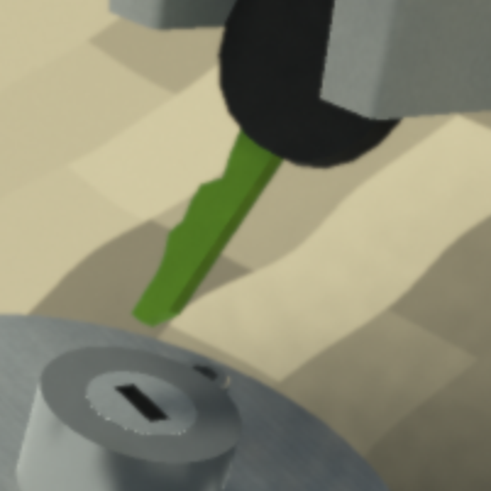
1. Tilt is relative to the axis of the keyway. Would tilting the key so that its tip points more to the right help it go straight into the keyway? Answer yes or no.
yes
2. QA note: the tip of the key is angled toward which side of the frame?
Left
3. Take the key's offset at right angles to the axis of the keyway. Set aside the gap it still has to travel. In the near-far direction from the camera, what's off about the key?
It's too far from the camera.
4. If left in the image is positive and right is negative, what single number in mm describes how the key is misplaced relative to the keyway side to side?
+2.4 mm
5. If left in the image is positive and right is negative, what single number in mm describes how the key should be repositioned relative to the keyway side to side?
-2.4 mm
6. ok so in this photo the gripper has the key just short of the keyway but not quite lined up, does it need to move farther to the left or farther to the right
farther to the right
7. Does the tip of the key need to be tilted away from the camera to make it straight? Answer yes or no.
yes
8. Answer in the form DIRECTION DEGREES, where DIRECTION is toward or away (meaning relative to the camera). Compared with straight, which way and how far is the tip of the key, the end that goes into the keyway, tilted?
toward 17.2
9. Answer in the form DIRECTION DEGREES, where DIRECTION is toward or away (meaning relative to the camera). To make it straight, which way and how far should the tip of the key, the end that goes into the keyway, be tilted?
away 17.2
